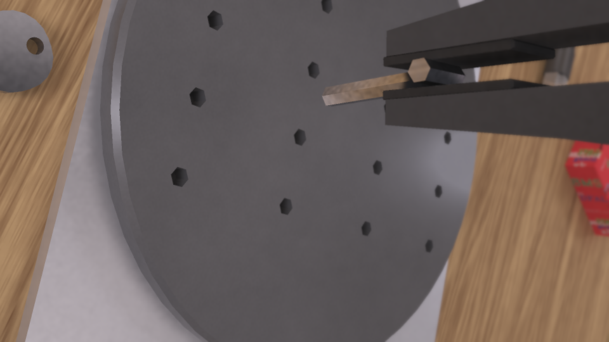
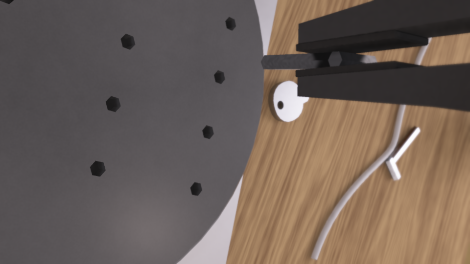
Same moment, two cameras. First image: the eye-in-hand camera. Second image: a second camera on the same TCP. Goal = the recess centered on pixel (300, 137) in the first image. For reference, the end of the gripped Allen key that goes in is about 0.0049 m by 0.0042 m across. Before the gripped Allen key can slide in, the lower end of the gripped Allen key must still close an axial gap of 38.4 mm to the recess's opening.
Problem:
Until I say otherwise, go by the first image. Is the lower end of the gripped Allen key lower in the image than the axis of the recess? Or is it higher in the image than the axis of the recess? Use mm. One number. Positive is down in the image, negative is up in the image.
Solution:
-10.5
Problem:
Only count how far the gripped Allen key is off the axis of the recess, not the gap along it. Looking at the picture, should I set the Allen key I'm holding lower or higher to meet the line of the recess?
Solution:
lower
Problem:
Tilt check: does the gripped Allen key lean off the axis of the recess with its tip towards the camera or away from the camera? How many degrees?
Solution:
towards, 4°
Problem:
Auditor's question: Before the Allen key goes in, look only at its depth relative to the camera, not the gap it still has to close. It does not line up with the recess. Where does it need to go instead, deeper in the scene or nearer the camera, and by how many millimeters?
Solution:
Deeper in the scene, 27.5 mm
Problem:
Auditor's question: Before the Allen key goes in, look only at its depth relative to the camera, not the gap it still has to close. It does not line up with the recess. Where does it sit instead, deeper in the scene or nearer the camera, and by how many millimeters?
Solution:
Nearer the camera, 27.5 mm
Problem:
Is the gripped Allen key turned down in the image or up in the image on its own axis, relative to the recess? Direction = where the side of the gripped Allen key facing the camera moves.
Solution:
down
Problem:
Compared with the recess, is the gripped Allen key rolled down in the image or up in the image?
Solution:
down
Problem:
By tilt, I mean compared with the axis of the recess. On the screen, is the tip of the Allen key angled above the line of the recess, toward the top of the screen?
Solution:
No
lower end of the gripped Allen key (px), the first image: [327, 97]
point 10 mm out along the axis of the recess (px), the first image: [323, 137]
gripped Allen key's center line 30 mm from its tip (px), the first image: [441, 77]
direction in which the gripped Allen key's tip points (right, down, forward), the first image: [-0.74, 0.05, 0.67]
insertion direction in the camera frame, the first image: [-0.70, -0.04, 0.71]
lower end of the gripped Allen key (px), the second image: [266, 62]
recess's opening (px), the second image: [128, 41]
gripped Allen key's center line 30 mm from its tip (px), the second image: [337, 60]
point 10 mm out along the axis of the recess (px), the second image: [141, 37]
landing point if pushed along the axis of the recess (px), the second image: [198, 73]
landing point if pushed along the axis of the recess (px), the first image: [227, 103]
